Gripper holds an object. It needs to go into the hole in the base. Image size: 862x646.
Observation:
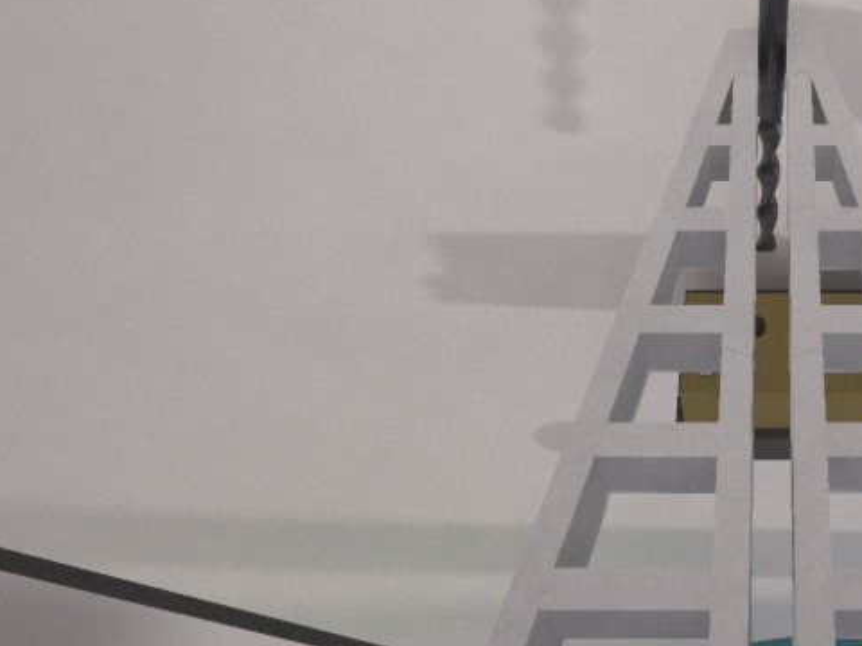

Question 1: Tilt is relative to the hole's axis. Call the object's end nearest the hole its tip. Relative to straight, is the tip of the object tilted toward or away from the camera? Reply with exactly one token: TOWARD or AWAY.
TOWARD
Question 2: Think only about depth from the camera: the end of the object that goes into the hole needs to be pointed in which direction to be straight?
Away from the camera
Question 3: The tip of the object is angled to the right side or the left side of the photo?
It is angled to the left side.
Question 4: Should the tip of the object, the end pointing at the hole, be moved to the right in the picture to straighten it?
Yes
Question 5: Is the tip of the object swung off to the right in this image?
No.
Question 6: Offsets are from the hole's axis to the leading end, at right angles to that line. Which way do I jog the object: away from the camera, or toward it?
away
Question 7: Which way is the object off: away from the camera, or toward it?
toward
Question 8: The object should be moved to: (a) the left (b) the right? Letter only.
a
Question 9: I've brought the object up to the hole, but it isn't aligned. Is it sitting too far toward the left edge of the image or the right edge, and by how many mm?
The right edge, 2.5 mm
